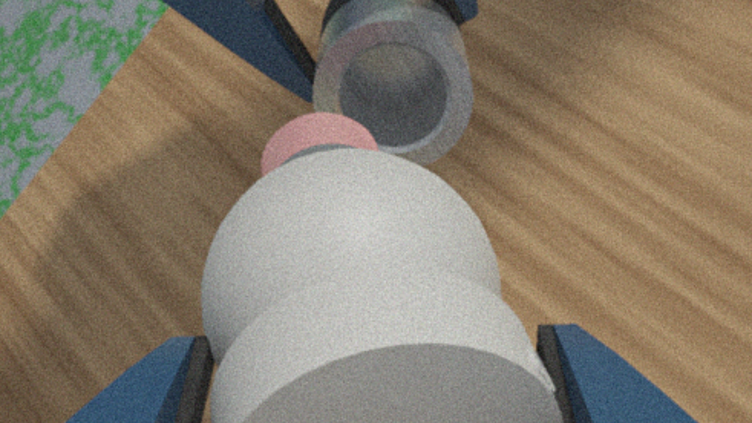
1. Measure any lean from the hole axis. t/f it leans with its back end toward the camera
false
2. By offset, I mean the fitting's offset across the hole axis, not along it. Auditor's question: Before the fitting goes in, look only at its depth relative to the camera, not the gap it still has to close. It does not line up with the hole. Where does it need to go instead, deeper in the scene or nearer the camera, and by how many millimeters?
Deeper in the scene, 1 mm
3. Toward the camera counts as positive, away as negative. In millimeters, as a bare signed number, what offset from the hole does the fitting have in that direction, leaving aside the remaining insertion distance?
1
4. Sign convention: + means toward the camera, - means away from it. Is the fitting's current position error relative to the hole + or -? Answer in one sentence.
The error is +.
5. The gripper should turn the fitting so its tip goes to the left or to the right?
So the tip goes to the right.
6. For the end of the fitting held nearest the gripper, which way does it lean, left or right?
right
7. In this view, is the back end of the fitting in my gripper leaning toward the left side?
No
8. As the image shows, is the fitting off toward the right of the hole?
No
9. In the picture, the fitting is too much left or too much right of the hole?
Too much left
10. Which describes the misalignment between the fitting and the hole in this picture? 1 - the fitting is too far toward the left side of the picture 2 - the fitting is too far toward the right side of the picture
1
